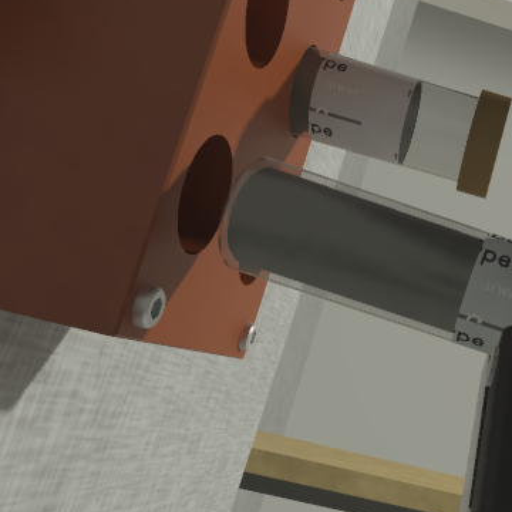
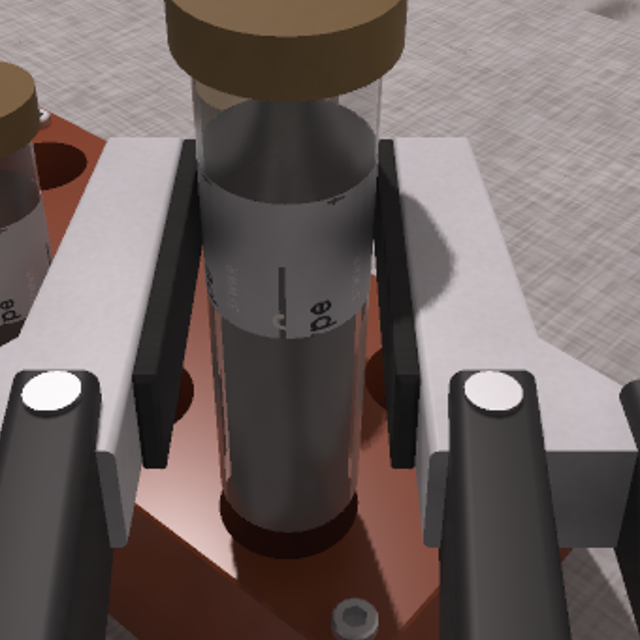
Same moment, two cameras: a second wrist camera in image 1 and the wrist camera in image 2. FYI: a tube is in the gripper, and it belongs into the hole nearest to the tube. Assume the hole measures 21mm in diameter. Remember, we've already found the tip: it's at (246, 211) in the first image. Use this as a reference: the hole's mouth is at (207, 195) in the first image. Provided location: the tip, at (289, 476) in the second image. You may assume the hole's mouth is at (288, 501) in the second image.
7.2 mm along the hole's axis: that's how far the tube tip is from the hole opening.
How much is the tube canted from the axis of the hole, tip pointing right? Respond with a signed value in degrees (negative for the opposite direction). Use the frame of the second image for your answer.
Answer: 0
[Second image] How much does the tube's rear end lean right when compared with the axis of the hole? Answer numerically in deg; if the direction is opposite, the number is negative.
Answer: 0
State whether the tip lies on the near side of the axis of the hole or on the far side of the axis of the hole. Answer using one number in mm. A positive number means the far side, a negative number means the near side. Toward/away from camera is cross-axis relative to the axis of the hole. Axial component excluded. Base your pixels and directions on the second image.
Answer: -1.5
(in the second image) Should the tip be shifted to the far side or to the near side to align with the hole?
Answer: far side
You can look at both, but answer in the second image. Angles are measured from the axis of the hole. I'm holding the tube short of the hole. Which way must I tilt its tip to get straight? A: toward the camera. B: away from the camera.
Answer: A
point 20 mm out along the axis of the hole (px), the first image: (324, 227)
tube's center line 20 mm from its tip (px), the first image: (359, 249)
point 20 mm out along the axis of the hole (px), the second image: (286, 406)
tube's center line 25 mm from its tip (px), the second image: (288, 361)
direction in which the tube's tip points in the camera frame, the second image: [-0.01, 0.77, 0.64]
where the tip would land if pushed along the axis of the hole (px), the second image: (290, 509)
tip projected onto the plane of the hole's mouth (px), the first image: (203, 200)
